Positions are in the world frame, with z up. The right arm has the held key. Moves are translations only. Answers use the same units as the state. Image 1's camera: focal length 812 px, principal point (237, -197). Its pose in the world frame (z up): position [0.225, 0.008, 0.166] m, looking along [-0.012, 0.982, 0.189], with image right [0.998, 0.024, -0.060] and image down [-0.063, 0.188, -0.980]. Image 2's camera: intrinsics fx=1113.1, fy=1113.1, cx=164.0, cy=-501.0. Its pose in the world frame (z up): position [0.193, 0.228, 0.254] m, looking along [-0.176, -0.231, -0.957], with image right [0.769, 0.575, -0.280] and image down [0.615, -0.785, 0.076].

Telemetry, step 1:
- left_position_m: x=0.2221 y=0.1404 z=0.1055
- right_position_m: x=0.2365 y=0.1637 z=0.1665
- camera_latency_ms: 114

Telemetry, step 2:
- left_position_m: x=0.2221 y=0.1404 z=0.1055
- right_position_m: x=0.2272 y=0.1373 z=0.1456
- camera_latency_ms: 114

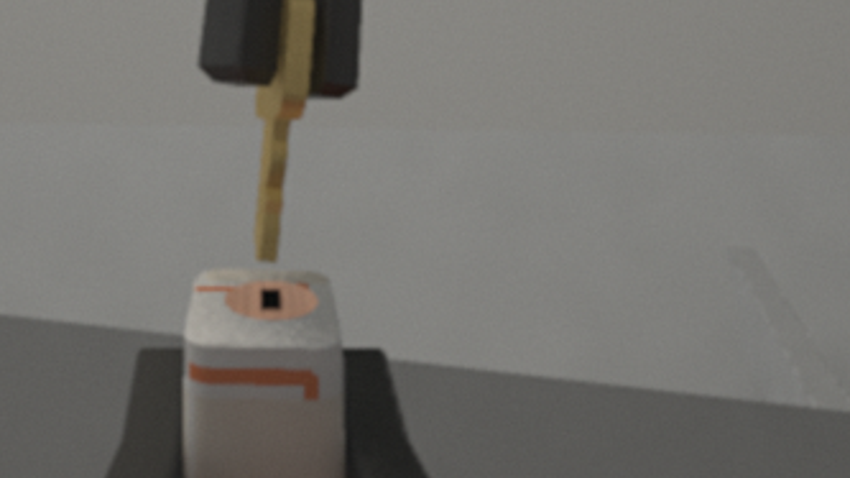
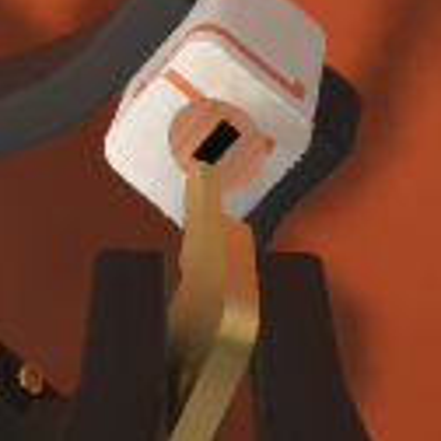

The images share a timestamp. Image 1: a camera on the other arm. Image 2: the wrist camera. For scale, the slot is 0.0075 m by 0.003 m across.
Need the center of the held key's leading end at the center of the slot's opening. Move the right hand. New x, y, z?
x=0.2275 y=0.1386 z=0.1402
